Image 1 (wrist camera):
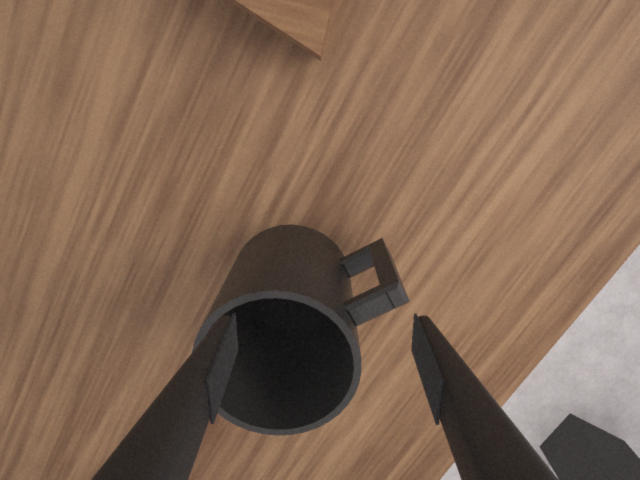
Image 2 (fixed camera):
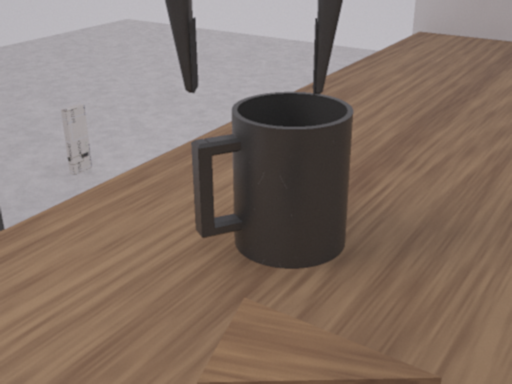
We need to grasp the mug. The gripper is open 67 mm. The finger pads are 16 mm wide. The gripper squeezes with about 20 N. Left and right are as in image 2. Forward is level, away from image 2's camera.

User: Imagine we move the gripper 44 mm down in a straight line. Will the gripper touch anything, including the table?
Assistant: Yes.
